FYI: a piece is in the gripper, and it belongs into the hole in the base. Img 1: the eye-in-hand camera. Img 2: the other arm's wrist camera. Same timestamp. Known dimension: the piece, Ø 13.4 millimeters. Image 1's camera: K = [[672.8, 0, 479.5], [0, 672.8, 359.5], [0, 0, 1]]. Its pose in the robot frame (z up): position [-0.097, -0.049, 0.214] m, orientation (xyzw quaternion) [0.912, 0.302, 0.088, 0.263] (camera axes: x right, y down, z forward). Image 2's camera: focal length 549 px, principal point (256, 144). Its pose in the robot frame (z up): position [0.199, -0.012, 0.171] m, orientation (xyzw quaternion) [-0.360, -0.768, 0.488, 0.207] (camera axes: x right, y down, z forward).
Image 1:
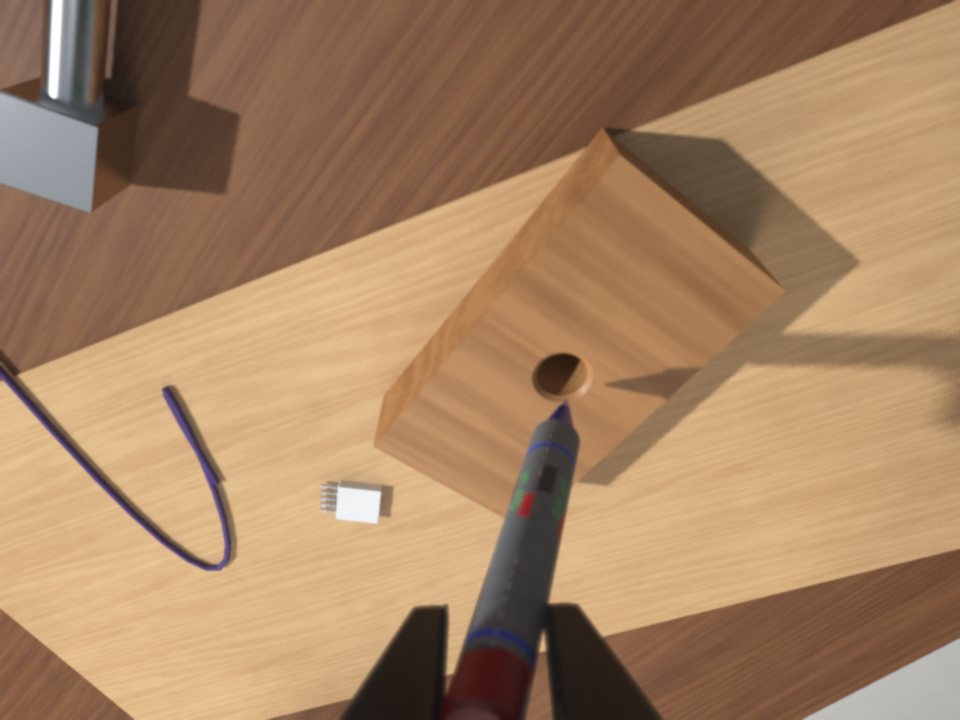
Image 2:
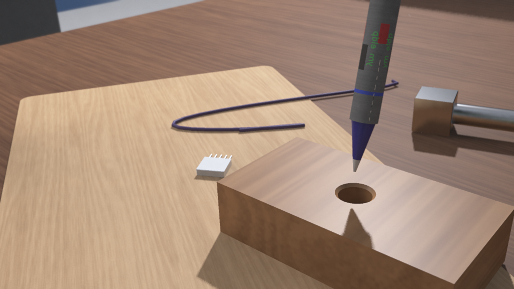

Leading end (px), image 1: (566, 401)
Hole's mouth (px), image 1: (562, 377)
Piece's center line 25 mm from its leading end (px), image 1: (555, 440)
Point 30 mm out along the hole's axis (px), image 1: (573, 435)
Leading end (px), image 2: (354, 171)
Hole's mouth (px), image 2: (355, 193)
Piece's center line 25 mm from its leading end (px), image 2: (363, 120)
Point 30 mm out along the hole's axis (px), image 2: (358, 137)
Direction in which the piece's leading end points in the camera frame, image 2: [-0.13, 0.97, 0.23]
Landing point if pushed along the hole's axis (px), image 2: (353, 193)
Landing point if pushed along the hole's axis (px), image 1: (562, 379)

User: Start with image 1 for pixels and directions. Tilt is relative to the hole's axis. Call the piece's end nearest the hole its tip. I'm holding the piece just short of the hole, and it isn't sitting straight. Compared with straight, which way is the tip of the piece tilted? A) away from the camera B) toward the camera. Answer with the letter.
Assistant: A

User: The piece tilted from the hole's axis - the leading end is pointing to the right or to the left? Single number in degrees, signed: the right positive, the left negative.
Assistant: 11.2

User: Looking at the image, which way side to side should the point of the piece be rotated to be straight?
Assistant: Left

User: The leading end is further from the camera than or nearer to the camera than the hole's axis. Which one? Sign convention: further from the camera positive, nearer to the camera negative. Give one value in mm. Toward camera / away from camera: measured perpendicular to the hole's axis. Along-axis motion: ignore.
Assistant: 0.9

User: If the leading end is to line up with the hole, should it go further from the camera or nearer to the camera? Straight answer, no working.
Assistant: Nearer

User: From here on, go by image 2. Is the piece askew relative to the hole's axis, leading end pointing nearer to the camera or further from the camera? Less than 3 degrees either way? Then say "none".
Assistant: Nearer

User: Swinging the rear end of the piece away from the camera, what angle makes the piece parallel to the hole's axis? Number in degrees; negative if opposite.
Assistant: -14.4
